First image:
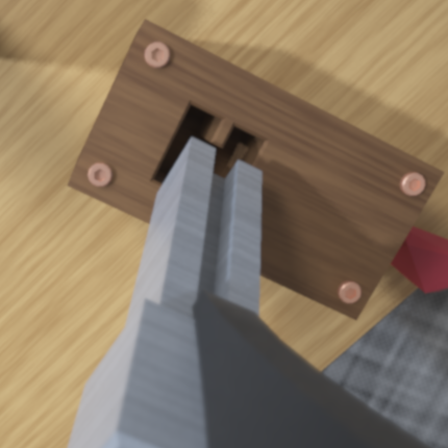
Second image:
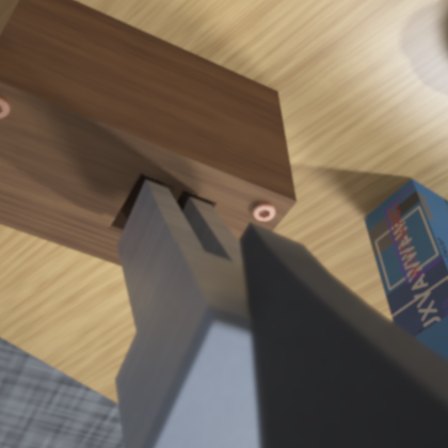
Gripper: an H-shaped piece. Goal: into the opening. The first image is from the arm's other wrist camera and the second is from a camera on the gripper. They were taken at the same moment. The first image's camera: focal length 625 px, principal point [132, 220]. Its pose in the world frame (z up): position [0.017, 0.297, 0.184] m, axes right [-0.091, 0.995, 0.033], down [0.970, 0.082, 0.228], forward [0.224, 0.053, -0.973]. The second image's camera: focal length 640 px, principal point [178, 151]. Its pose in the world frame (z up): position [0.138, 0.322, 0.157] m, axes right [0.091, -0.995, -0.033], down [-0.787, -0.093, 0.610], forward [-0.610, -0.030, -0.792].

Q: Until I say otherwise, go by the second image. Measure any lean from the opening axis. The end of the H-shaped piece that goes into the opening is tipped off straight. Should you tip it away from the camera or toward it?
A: toward
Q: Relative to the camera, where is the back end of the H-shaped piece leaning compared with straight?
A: Toward the camera
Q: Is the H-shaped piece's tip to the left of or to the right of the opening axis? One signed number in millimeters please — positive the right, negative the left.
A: 1
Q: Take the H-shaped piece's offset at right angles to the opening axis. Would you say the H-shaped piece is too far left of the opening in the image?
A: No
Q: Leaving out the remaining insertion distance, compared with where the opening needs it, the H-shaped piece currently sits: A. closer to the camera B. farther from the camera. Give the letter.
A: A
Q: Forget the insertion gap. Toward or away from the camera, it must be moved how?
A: Away from the camera
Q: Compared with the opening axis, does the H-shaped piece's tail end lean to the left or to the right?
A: Right
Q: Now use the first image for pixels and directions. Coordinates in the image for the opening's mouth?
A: [209, 160]
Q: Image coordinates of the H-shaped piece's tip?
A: [208, 180]
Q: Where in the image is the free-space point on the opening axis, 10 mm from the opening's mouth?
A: [216, 167]
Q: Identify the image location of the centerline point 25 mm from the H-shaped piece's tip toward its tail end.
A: [197, 258]
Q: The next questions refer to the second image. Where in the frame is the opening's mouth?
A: [160, 215]
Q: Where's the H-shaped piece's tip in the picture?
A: [163, 223]
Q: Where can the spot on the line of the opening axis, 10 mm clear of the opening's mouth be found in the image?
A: [158, 246]
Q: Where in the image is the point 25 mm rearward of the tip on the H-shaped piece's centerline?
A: [183, 266]
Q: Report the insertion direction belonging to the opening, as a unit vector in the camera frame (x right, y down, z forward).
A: [0.03, -0.61, 0.79]
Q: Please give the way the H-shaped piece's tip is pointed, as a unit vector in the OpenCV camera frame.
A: [-0.17, -0.21, 0.96]
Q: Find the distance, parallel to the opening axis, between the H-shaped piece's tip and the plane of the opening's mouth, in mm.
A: 6 mm
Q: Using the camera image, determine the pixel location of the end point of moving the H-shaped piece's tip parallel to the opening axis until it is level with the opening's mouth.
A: [165, 205]
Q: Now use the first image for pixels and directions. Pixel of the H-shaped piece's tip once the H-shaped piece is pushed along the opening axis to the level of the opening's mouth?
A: [204, 175]
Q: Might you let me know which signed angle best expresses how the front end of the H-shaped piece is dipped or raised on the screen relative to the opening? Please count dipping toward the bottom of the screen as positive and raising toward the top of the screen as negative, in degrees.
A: -25°
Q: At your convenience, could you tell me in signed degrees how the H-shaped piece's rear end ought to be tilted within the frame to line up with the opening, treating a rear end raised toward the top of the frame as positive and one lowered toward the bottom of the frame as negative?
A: +25°
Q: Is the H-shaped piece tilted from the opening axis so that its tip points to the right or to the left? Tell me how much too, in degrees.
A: Right, 12°
